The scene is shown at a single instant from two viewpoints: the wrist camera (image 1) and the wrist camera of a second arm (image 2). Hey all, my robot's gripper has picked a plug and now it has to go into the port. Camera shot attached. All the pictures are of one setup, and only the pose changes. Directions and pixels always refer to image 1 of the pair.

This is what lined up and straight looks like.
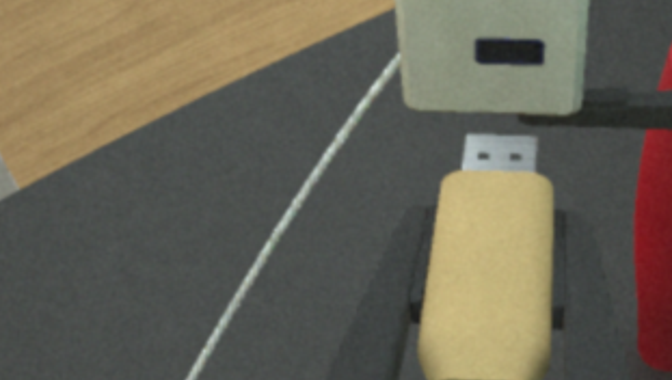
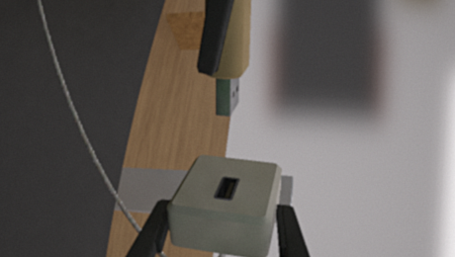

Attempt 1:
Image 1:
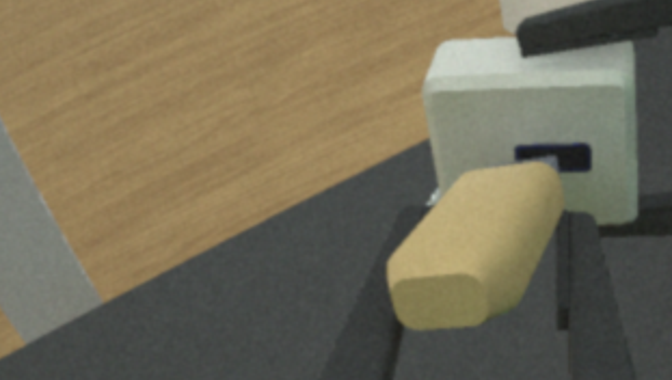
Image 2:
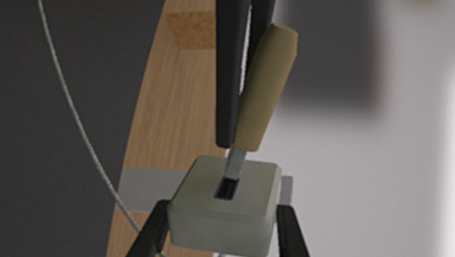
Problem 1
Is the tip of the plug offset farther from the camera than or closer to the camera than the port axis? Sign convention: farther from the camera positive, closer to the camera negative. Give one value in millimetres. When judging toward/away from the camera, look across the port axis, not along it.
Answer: 0.6
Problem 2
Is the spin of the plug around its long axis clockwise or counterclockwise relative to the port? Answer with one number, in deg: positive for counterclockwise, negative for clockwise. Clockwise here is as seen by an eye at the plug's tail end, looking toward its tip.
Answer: 9
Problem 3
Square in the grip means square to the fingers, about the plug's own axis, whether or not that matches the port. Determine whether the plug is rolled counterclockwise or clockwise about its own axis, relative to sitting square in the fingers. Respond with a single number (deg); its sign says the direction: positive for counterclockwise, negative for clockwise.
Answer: 14
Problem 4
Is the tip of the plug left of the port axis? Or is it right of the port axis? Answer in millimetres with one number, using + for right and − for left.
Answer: -4.5
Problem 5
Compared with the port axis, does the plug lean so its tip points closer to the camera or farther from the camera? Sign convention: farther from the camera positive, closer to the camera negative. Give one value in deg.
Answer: 15
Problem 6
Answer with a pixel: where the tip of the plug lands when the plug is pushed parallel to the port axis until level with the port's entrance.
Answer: [527, 158]
